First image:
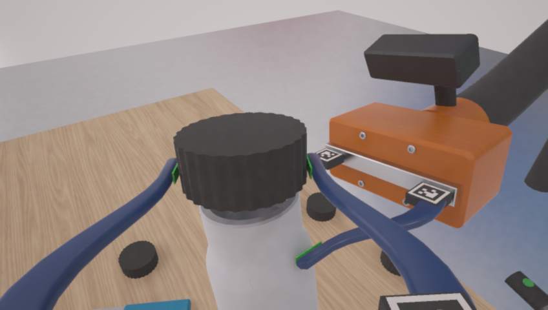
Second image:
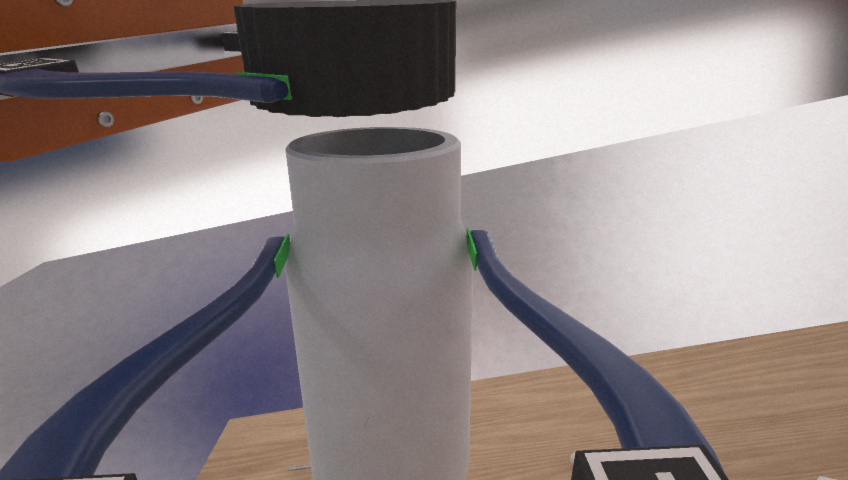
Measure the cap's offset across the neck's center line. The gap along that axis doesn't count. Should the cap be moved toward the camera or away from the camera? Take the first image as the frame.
away from the camera
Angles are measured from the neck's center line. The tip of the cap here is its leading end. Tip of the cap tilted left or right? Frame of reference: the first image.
Left
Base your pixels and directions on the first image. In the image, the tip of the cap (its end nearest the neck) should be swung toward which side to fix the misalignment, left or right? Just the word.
right
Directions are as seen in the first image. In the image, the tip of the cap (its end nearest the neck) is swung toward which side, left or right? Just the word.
left
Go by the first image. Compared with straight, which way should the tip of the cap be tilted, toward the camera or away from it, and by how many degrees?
Away from the camera, 2°
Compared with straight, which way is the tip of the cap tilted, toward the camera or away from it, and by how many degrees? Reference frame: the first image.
Toward the camera, 2°
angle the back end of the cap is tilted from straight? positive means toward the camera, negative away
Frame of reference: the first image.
-2°
